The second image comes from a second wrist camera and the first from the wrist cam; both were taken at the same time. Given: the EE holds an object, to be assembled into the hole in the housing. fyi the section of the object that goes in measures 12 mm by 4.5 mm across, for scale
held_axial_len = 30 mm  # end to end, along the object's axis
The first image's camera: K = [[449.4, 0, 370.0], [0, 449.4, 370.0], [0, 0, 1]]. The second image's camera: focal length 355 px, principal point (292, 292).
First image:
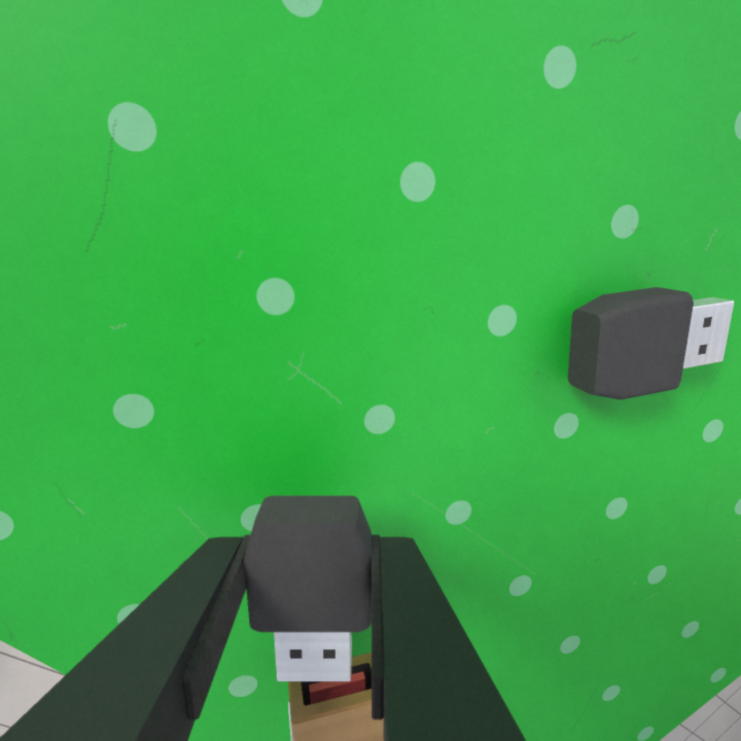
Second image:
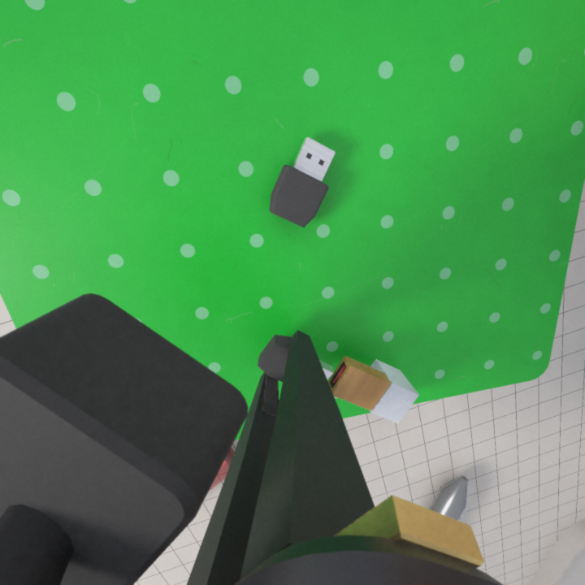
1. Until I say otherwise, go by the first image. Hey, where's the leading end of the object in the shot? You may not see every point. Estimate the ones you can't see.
(315, 669)
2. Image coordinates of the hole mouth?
(338, 683)
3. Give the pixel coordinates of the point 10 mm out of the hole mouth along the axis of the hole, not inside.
(336, 639)
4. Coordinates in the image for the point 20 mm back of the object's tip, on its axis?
(311, 567)
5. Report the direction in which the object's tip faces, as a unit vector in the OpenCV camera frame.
[0.00, 0.97, 0.26]
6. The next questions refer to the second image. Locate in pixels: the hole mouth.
(337, 374)
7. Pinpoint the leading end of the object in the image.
(325, 378)
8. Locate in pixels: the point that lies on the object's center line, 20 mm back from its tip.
(287, 360)
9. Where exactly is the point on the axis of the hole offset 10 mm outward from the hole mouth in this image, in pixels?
(319, 367)
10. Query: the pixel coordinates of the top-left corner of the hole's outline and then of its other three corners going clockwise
(343, 361), (346, 367), (332, 388), (329, 382)
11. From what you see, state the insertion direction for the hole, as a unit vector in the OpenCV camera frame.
[0.86, 0.41, 0.30]
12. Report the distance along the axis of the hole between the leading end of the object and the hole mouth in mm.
4.4 mm
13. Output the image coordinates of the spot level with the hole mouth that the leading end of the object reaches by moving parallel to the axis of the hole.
(333, 381)
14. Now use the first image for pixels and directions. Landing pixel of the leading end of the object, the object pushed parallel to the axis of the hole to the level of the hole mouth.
(316, 688)
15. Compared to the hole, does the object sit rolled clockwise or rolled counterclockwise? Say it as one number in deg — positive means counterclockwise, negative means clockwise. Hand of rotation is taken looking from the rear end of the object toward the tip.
-14
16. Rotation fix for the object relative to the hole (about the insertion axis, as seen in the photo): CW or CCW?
CCW
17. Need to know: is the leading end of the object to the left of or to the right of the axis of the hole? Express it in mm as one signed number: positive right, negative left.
-3.6
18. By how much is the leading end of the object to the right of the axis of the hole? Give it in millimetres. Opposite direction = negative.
-3.6
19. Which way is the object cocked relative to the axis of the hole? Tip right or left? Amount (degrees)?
1° left
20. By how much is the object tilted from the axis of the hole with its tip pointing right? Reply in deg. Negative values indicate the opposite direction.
-1
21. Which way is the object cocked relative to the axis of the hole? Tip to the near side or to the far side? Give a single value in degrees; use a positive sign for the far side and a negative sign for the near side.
-3
